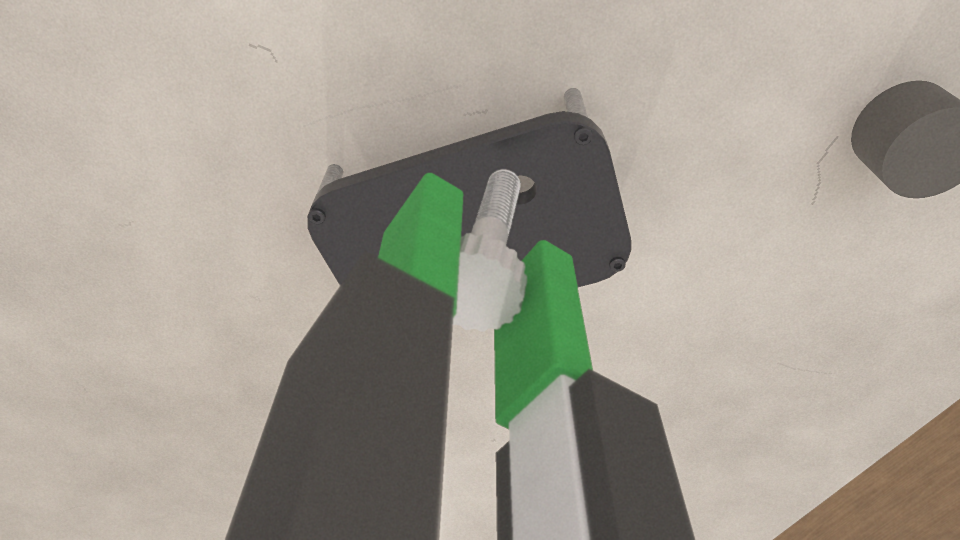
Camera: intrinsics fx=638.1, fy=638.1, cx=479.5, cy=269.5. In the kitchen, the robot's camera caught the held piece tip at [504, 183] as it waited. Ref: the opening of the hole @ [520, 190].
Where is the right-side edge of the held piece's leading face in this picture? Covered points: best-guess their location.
[520, 183]
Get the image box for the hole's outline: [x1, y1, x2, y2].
[503, 175, 536, 204]
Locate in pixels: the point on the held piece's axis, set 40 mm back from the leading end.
[474, 286]
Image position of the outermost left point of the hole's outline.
[503, 191]
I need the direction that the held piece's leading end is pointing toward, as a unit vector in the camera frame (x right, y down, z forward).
[0.17, -0.60, 0.78]
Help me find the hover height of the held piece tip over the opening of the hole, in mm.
13.8 mm
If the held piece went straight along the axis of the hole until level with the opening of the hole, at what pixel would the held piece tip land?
[503, 156]
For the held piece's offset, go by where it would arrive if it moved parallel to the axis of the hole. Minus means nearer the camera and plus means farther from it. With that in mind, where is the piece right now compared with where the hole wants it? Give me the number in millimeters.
-10.1 mm
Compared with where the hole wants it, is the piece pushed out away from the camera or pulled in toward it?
Pulled in
